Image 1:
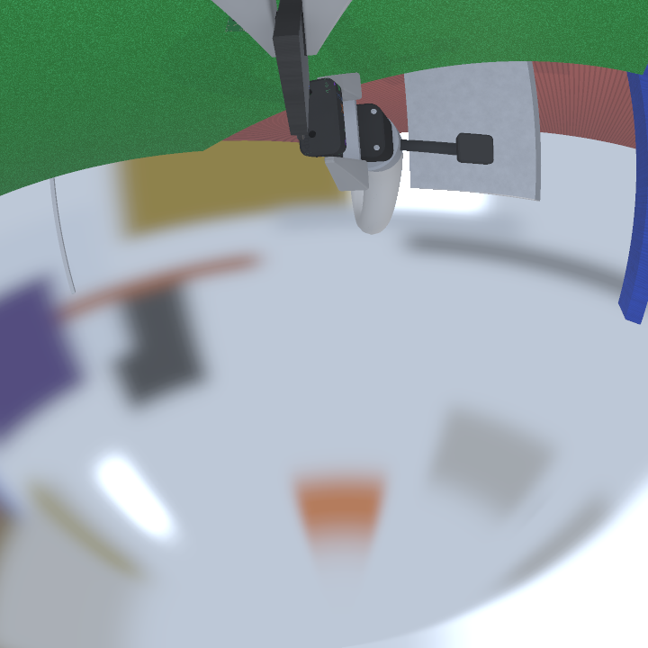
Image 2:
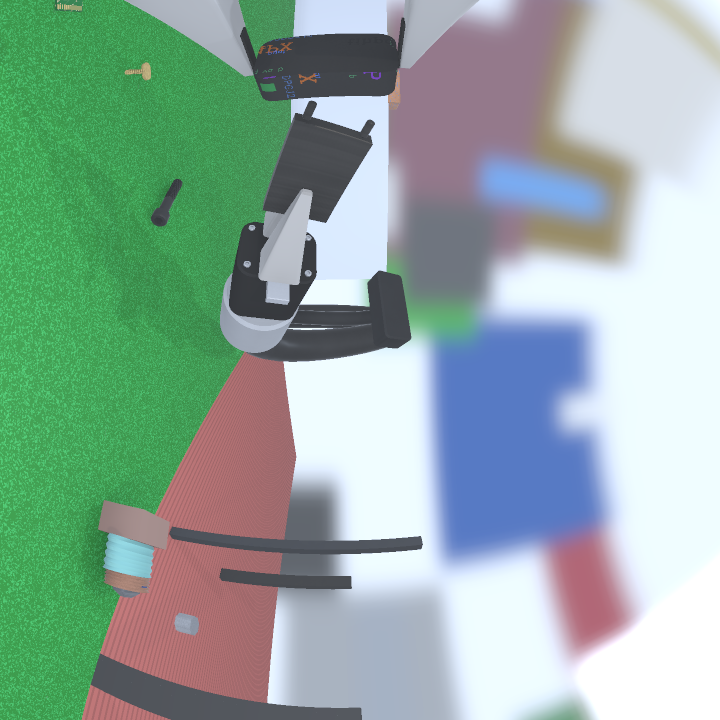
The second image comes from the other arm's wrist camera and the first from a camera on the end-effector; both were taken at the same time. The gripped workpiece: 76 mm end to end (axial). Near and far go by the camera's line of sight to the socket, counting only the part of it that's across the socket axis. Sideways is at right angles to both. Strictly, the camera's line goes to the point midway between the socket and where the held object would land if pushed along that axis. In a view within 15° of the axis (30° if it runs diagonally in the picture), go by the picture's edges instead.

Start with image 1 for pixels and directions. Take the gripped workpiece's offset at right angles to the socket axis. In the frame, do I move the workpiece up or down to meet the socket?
up

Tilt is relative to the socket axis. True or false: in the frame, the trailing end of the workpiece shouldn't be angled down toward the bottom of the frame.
False

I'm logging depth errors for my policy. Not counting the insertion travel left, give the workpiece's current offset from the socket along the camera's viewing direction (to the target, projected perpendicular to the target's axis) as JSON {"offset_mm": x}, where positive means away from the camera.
{"offset_mm": -7}

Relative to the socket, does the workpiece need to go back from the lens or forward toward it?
Back from the lens, 7 mm.

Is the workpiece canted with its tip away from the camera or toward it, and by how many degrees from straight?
Tip away from the camera, 4.0°
